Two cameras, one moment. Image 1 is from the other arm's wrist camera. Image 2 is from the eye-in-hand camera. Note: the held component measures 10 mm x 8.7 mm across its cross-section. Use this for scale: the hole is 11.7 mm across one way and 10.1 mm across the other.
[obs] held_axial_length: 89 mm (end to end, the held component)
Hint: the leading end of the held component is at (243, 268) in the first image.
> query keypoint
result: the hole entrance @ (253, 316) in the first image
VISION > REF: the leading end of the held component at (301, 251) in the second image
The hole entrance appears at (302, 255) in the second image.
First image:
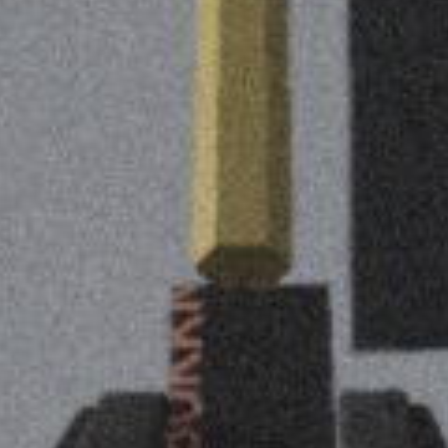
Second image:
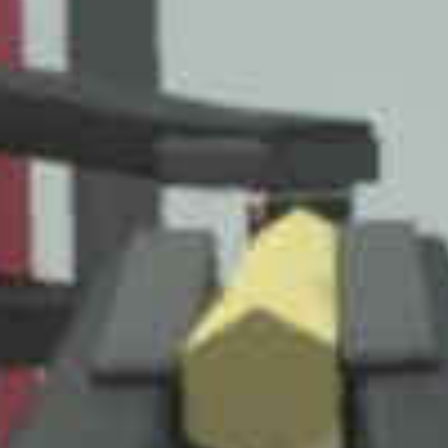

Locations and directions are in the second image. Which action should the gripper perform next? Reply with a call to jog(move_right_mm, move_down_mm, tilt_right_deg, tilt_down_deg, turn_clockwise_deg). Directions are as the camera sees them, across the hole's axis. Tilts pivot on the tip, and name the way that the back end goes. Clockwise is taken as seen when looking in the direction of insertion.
jog(0.0, 1.0, 0, 0, 0)

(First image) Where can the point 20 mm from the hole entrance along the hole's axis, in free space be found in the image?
(252, 149)

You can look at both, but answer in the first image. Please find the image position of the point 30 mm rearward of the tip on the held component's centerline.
(243, 35)

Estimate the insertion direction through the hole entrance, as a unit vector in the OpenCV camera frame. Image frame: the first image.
[0.03, 0.89, -0.46]

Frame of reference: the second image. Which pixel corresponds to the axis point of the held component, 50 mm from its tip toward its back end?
(285, 305)

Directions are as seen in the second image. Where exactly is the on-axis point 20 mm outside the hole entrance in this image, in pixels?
(297, 273)

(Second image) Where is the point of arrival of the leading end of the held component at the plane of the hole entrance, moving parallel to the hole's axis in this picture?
(302, 247)

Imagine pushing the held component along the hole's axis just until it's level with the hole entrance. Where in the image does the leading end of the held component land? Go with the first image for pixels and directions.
(243, 317)
